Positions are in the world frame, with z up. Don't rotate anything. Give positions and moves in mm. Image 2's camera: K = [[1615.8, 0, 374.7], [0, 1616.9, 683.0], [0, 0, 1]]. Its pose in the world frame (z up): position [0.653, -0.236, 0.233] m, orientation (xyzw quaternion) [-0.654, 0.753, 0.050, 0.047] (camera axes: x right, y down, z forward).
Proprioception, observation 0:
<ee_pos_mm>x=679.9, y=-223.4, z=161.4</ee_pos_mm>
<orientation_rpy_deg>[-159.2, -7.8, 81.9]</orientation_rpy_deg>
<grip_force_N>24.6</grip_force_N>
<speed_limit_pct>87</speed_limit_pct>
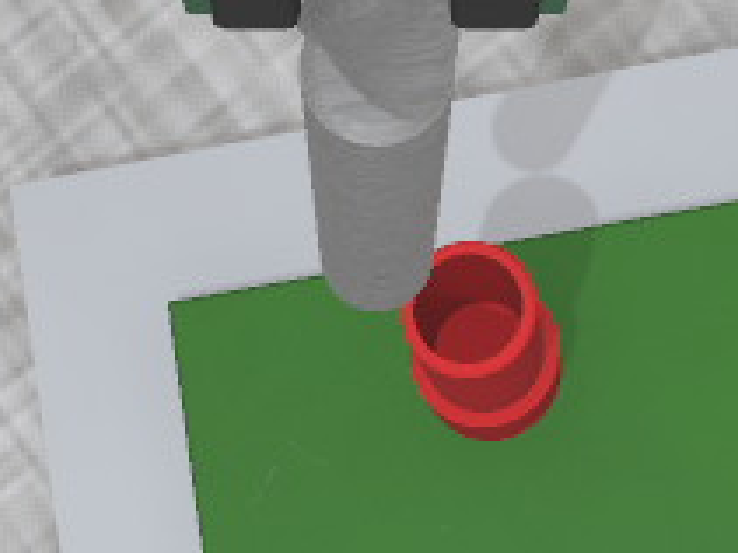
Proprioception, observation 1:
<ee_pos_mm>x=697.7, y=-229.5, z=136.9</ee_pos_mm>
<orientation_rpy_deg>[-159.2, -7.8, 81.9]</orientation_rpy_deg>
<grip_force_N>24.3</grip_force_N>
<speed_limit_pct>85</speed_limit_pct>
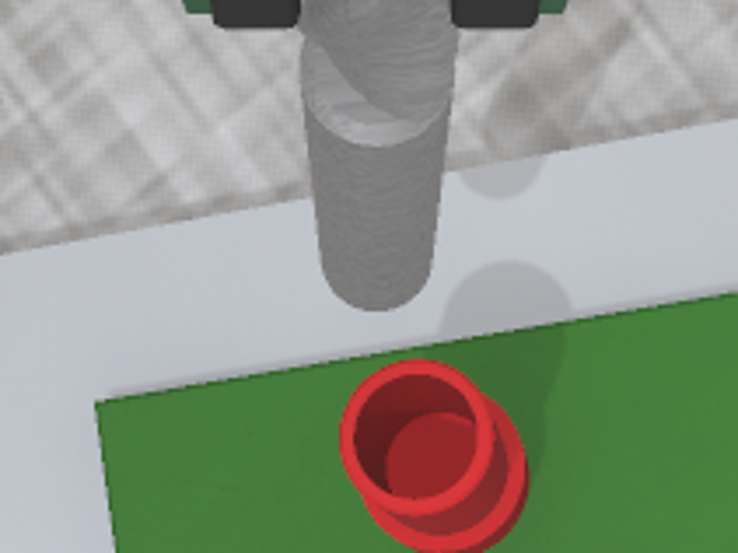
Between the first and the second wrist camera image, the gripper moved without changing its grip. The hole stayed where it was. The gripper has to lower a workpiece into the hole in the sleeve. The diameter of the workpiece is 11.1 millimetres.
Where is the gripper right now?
x=697.7, y=-229.5, z=136.9
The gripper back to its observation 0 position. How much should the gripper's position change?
x=-17.8, y=6.1, z=24.5
